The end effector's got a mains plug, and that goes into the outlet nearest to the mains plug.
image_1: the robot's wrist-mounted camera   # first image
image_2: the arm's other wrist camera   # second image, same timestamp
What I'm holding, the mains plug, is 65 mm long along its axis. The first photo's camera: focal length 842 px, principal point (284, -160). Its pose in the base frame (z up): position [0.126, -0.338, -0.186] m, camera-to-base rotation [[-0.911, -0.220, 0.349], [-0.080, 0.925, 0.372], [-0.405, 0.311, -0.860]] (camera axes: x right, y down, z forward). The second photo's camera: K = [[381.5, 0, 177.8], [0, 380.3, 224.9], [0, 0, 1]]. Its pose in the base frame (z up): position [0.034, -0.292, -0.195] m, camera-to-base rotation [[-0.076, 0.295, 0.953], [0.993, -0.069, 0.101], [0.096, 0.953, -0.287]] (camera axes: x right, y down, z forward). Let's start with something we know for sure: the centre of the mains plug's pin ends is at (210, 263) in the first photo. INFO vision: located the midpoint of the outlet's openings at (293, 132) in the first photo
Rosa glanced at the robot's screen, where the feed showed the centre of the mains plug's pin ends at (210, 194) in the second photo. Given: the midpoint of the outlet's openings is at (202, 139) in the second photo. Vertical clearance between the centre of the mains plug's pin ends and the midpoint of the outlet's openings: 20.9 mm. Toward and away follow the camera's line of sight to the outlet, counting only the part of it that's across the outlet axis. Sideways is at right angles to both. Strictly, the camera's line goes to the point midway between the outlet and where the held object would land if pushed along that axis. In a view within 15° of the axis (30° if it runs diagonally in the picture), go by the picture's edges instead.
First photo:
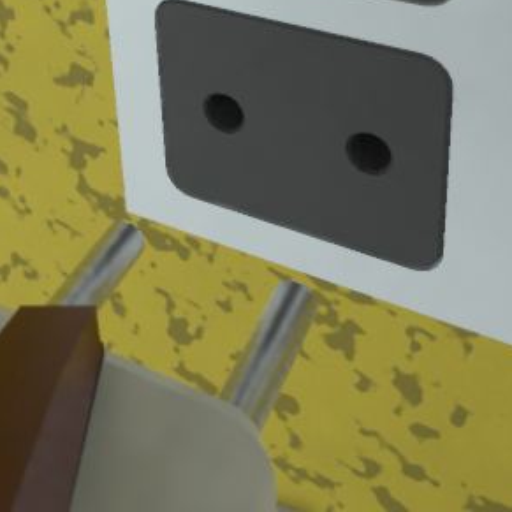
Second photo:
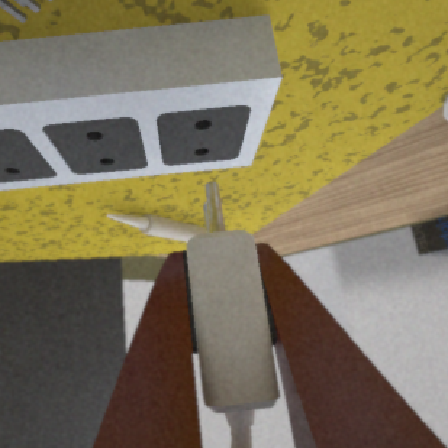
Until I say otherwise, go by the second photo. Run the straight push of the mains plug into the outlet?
Yes. It's lined up and straight, so slide it straight in.
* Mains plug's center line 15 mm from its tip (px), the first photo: (124, 397)
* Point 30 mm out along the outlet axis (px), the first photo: (161, 337)
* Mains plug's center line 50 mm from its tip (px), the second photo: (231, 348)
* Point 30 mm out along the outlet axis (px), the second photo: (212, 220)
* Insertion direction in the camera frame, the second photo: [-0.10, -0.95, 0.29]
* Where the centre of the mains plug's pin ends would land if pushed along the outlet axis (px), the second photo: (202, 139)
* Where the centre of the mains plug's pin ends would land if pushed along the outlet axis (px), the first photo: (293, 134)
